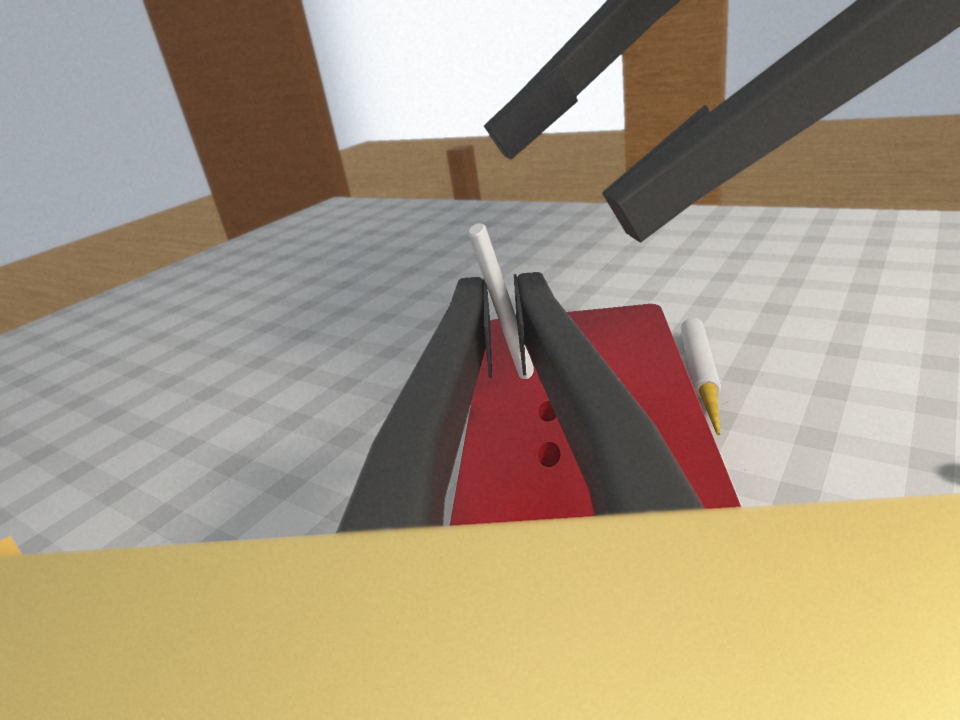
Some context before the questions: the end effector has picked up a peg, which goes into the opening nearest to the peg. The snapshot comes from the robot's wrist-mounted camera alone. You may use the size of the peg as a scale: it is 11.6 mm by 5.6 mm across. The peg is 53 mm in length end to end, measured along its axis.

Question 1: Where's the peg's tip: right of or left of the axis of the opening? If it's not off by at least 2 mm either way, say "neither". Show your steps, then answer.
Lower end at (526, 371), opening at (548, 410)
Gap along the axis ≈ 18.4 mm
Pushed straight in, it lands at (532, 416)
Its miss has a component of 16.8 px left
Scale that way ≈ 2.8 px/mm
Offset = 16.8 / 2.8 = 6.0 mm
Answer: left
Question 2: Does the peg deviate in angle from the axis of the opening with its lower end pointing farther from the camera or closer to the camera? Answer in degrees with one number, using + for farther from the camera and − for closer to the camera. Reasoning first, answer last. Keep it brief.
If it were straight, the peg would be seen about 60° from end-on
It's seen about 61° from end-on
Its upper end leans 61 - 60 = 1° farther from the camera, so its lower end points closer to the camera
Answer: -1
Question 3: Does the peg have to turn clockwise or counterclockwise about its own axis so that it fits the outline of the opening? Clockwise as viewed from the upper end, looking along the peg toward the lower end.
clockwise
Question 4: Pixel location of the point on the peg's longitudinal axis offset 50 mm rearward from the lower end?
(479, 237)
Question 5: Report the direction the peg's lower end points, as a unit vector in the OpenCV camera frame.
[0.32, 0.83, 0.46]
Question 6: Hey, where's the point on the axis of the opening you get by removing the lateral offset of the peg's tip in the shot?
(543, 366)
